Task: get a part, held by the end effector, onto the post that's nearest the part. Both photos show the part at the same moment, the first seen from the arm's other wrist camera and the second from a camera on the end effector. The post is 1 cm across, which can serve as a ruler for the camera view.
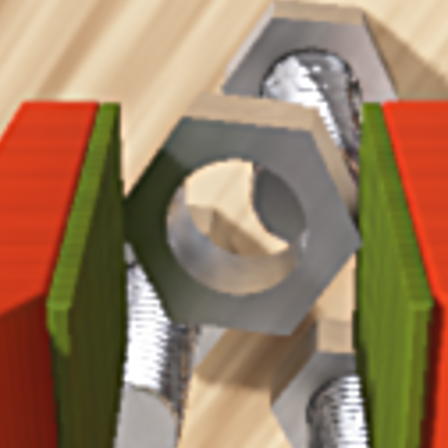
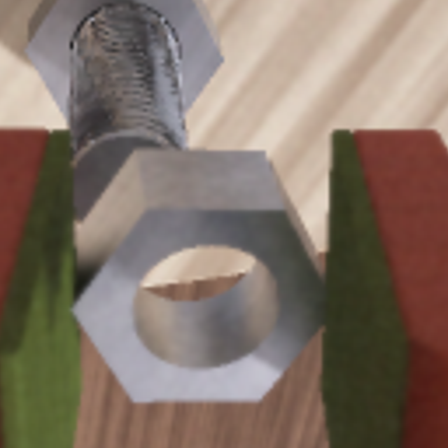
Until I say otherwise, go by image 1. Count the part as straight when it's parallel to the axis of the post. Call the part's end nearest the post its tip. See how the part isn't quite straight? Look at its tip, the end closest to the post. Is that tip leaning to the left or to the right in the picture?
Right

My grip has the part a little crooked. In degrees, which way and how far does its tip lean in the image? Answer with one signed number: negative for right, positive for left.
-4°

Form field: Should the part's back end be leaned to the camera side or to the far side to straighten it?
The back end should be leaned 4° to the far side.

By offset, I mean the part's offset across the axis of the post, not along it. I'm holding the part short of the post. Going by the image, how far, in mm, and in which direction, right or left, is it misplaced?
4.6 mm, left

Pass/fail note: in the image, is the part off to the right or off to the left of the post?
Off to the left

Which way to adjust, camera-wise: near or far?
Far.

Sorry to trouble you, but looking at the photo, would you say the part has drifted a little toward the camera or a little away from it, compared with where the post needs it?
toward
